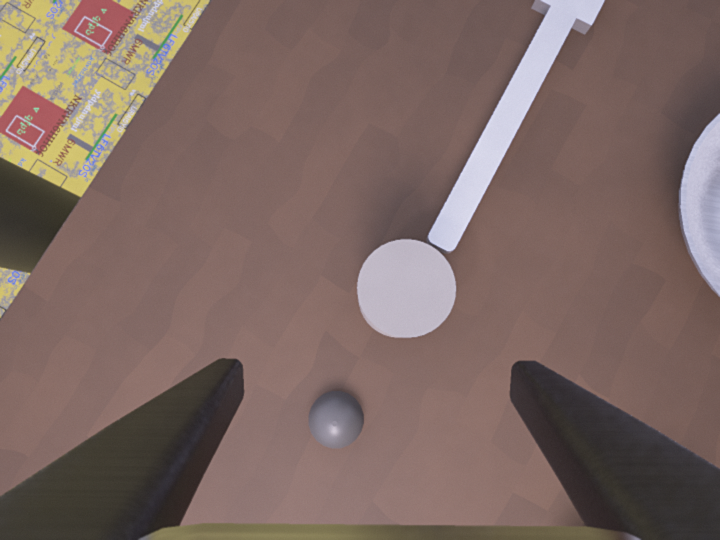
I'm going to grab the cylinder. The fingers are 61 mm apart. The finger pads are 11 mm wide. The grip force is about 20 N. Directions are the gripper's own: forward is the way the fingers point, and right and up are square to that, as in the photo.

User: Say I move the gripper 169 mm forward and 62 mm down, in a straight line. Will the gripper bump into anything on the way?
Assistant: No

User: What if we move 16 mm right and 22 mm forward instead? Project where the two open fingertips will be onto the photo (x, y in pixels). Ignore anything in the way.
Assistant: [321, 344] and [548, 346]

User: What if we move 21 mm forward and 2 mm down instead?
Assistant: [261, 355] and [489, 356]
